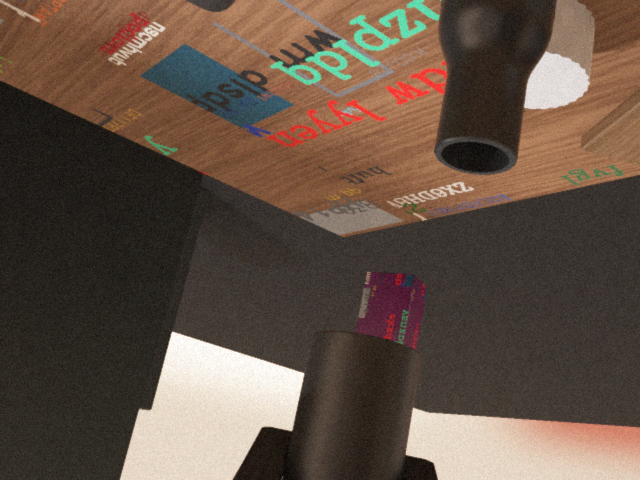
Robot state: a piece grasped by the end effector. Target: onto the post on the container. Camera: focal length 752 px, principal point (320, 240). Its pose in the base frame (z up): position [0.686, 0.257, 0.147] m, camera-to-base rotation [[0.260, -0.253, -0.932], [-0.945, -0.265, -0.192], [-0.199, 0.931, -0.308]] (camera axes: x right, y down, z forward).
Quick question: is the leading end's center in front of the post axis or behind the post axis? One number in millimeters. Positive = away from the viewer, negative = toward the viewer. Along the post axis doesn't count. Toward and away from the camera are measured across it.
-2.2
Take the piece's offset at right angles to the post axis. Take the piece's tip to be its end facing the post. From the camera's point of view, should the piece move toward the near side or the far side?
Toward the far side.
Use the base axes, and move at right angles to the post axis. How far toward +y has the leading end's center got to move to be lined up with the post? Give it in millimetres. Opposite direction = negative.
-14.5
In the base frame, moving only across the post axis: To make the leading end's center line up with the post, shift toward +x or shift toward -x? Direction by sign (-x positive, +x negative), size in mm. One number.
-2.9
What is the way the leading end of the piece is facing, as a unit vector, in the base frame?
[0.00, 0.00, -1.00]
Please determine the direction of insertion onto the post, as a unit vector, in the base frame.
[0.00, 0.00, -1.00]
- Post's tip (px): (474, 157)
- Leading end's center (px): (366, 345)
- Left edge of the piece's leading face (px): (312, 335)
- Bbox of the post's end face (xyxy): [433, 138, 516, 175]
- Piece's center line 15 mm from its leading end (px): (351, 427)
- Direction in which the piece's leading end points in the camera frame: [0.20, -0.93, 0.31]
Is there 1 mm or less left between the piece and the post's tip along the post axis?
No
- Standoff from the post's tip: 42.4 mm
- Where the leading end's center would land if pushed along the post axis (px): (403, 142)
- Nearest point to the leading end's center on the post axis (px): (444, 362)
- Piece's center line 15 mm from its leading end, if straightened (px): (351, 427)
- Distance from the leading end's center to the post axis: 14.8 mm
